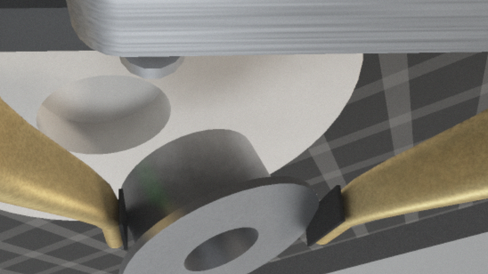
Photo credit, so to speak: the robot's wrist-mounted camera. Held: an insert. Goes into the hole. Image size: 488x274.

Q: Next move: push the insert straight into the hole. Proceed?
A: Not yet. Swing the insert's back end 12.0 degrees left and 7.0 degrees away from the camera, pivoting on its leading end. Move the insert 19 mm left and 4 mm away from the camera. Then push it straight in.
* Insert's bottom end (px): [186, 180]
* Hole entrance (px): [104, 119]
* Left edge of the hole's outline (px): [39, 131]
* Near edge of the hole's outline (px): [92, 76]
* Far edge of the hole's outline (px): [114, 152]
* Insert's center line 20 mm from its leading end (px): [218, 244]
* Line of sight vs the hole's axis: 55.8 degrees
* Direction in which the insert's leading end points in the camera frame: [-0.35, -0.81, 0.47]
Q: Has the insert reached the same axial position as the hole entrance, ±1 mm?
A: No
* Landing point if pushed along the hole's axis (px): [170, 99]
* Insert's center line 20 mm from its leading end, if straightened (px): [201, 252]
